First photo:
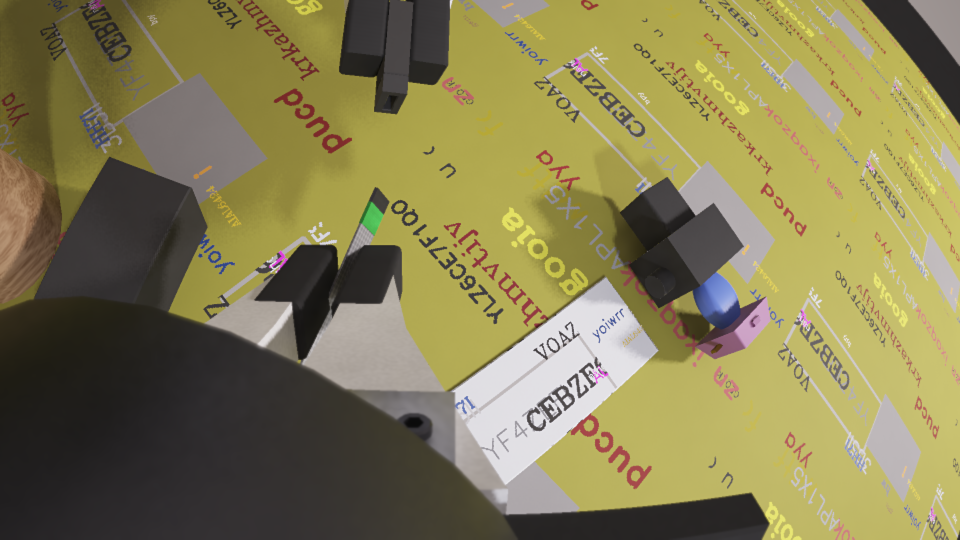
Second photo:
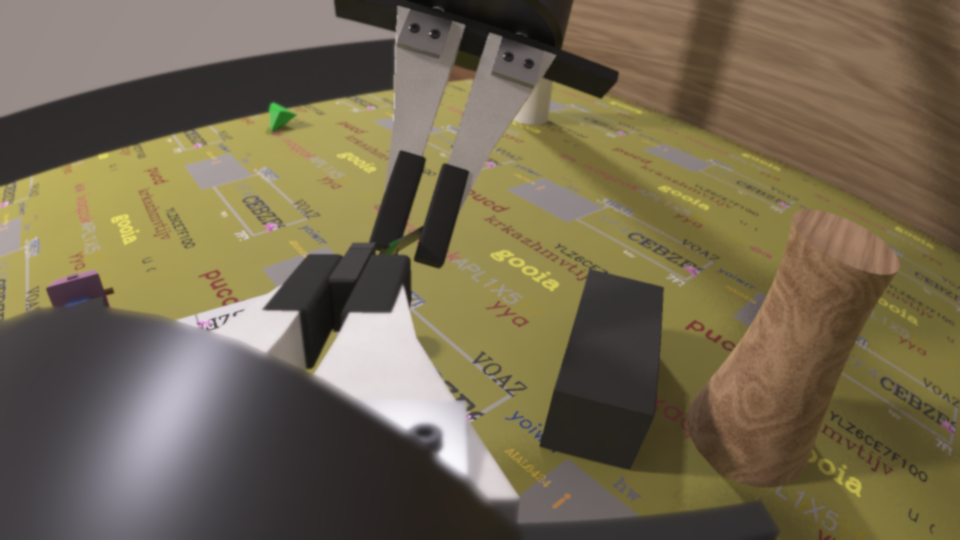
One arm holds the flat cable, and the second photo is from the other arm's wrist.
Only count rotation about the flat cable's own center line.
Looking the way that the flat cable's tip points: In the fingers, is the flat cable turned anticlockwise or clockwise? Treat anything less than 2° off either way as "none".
anticlockwise

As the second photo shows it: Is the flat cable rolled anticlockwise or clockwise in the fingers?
clockwise
